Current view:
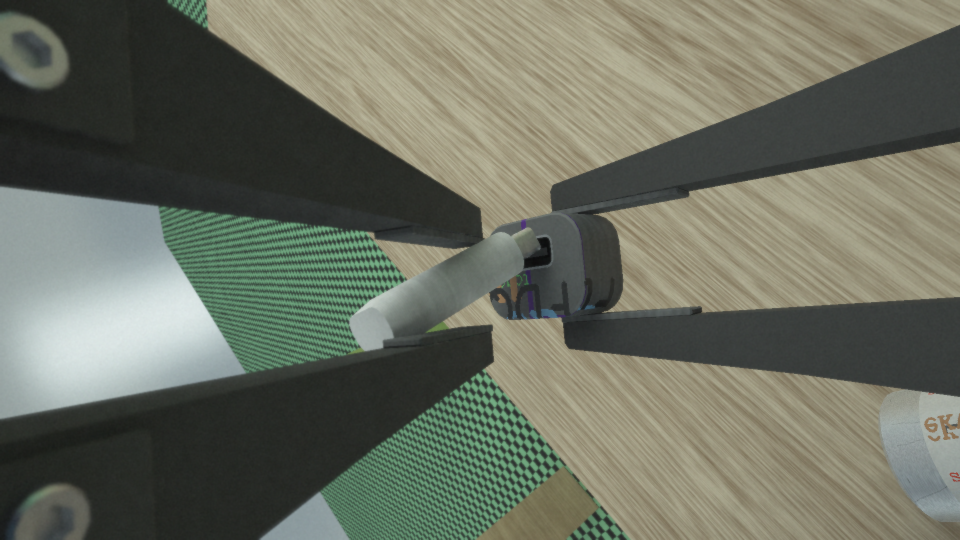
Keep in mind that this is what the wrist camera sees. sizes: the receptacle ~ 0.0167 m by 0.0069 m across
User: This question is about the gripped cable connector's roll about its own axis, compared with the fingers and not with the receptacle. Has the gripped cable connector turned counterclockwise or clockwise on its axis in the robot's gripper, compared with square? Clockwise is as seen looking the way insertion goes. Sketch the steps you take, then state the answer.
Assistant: Across its tip, its midline runs from (509, 236) to (521, 258)
Square in the fingers, that would run from (511, 235) to (519, 258)
So it's rolled about 11° counterclockwise
So: counterclockwise

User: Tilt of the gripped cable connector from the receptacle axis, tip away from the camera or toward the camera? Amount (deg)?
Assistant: away, 2°

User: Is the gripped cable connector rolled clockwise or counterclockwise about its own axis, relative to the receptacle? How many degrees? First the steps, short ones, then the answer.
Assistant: Across its tip, its midline runs from (509, 236) to (521, 258)
Matched to the receptacle, that would run from (511, 235) to (519, 258)
So it's rolled about 11° counterclockwise
So: counterclockwise, 11°

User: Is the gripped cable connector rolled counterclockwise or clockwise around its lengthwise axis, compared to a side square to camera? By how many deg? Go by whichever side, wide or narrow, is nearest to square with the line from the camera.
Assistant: clockwise, 3°

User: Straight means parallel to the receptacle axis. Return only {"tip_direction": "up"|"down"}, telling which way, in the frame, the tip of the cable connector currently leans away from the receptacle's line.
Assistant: {"tip_direction": "up"}

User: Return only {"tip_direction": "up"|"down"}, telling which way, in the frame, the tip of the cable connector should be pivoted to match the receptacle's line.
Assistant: {"tip_direction": "down"}

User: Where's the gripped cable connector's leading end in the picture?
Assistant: (515, 247)

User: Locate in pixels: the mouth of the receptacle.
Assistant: (525, 254)

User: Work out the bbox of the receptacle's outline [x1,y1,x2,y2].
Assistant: [501, 235, 552, 271]

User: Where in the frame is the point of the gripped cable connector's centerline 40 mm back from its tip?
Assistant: (392, 318)

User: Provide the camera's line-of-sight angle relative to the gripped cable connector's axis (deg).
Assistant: 46°

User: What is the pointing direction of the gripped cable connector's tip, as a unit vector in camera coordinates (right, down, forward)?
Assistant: [0.66, -0.39, 0.64]

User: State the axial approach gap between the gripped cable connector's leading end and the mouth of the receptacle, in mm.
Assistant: 3.6 mm

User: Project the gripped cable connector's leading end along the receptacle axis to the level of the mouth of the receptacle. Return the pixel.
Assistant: (525, 247)
